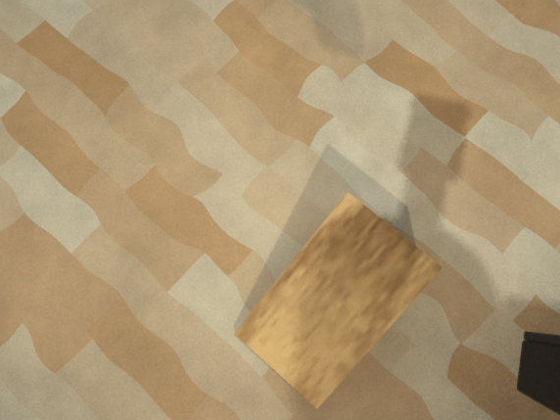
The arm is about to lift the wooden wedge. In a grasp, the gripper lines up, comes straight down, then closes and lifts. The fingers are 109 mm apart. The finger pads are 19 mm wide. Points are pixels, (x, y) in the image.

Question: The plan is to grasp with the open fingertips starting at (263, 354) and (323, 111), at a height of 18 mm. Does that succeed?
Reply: No
